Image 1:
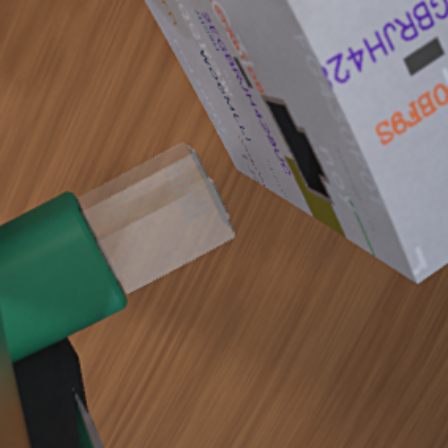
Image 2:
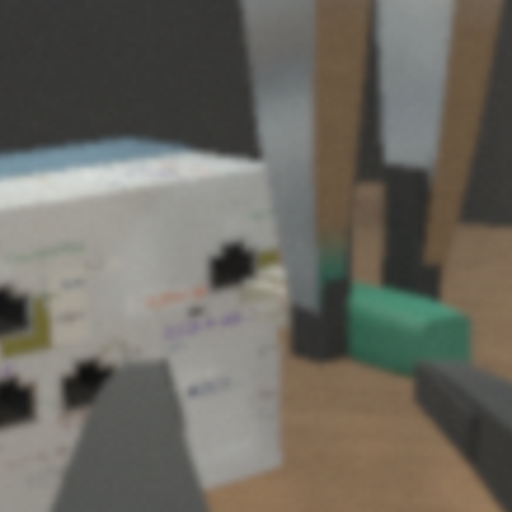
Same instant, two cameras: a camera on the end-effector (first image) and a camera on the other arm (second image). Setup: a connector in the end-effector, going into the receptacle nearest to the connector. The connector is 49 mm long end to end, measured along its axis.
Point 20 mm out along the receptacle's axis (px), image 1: [152, 234]
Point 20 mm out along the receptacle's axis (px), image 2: [297, 286]
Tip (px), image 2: [266, 294]
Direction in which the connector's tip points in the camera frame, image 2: [-0.52, -0.14, 0.84]
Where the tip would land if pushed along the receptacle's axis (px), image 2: [232, 285]

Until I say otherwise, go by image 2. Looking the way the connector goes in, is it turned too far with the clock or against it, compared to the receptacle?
With it

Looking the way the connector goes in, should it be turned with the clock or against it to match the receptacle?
Against it

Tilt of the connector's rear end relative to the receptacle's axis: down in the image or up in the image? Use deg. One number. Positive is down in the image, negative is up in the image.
+1

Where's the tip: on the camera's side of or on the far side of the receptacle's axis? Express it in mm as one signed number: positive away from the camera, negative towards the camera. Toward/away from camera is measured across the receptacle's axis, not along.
+1
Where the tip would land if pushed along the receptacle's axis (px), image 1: [286, 141]
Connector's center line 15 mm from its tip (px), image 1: [100, 246]
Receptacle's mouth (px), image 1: [297, 148]
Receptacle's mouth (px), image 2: [233, 269]
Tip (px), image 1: [210, 187]

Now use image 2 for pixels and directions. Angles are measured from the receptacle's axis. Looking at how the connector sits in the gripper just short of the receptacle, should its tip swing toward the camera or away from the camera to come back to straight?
Its tip should swing 2° toward the camera.

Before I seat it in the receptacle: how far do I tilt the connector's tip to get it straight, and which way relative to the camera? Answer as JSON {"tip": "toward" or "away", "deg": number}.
{"tip": "toward", "deg": 2}
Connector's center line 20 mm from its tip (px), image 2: [332, 314]

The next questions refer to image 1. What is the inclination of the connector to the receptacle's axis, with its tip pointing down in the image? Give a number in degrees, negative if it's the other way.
+2

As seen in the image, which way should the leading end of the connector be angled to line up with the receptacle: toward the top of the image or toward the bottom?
top
